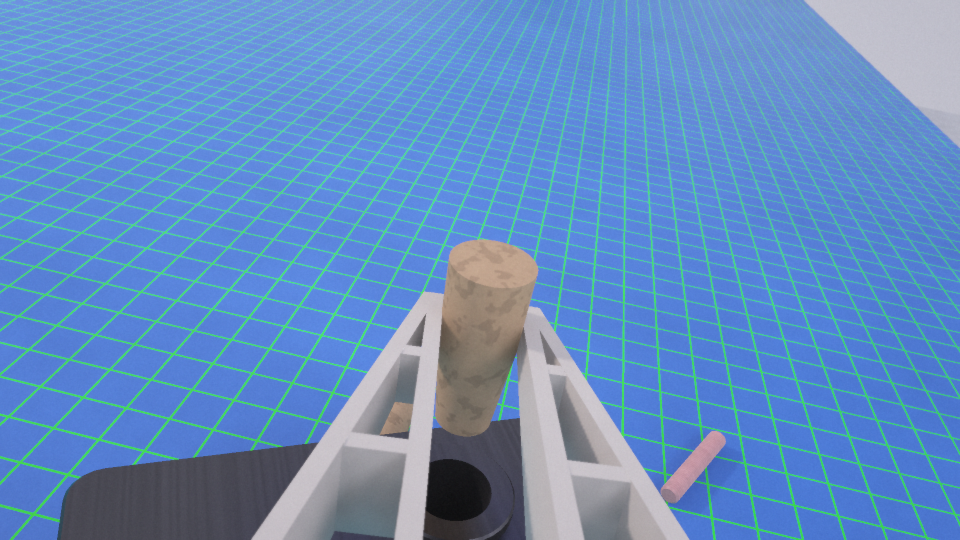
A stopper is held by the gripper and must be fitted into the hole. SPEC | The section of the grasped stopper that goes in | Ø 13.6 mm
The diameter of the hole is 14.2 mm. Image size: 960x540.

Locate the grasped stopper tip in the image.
[462, 416]

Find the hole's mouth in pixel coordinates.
[452, 488]

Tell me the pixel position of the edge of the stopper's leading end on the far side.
[466, 398]

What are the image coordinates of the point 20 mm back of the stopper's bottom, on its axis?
[480, 328]

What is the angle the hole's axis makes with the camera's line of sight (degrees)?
42

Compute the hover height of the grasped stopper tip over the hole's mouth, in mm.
9.7

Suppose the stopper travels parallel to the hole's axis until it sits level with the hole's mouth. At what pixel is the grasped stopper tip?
[455, 454]

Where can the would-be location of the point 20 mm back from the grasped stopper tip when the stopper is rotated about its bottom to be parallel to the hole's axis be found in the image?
[480, 328]

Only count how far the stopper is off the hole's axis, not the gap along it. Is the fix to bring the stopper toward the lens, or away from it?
Toward the lens, 8.4 mm.

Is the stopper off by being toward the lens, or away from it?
Away from the lens, 8.4 mm.

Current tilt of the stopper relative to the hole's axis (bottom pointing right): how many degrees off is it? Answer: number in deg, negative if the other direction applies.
0

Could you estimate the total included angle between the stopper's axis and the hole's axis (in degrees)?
0
